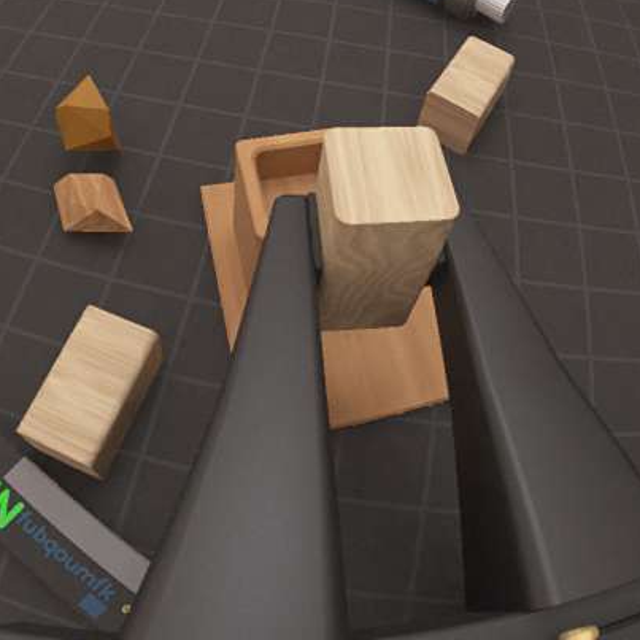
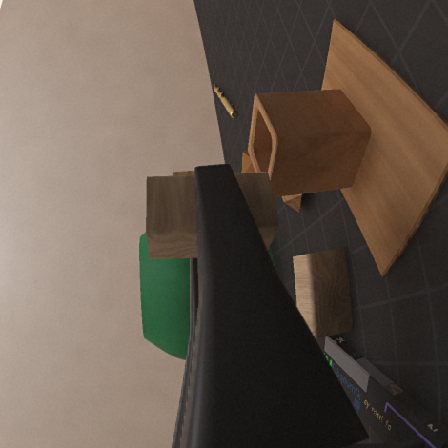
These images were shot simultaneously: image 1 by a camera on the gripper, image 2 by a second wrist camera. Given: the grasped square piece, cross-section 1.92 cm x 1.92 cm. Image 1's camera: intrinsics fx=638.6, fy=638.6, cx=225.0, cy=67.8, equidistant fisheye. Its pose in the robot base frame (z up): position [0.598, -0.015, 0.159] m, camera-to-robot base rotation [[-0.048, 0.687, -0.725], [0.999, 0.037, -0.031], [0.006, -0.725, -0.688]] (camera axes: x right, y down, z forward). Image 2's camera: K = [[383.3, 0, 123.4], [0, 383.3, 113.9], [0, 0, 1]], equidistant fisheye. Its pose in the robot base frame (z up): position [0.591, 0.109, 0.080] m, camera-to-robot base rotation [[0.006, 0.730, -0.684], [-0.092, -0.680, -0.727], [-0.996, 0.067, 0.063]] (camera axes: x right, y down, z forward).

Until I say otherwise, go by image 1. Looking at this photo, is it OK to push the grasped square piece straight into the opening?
Not yet. Swing the grasped square piece's rear end 2.5° to the near side, pivoting on its leading end. Twist it 9.4° counterclockwise, as seen from its rear end. Move the grasped square piece 16.1 mm left and 28.8 mm to the far side. Then push it straight in.
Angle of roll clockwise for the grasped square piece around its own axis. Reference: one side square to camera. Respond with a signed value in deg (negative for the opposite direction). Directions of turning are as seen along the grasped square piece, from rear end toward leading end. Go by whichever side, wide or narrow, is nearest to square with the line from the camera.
-22.7
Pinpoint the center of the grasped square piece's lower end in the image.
(354, 286)
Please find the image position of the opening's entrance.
(305, 178)
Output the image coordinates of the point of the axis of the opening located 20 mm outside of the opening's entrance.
(314, 121)
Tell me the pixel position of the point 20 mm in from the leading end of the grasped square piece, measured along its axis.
(372, 229)
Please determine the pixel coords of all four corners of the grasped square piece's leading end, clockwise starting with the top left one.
(302, 248), (393, 244), (409, 325), (310, 332)
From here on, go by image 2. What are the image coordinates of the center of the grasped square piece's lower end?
(266, 213)
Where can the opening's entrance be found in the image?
(260, 145)
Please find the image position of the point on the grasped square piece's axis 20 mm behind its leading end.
(201, 217)
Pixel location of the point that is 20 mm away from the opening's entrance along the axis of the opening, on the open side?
(207, 149)
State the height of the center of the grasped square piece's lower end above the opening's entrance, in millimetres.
6.7 mm
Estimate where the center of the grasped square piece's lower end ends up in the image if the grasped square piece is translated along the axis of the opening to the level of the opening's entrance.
(287, 210)
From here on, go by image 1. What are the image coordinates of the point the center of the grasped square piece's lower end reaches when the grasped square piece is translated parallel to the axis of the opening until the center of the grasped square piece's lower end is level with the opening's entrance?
(349, 301)
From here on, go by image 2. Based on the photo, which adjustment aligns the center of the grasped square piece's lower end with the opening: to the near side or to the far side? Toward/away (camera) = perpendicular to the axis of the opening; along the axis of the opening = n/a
far side
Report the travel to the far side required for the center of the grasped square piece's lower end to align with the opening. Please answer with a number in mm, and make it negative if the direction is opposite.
+24.2
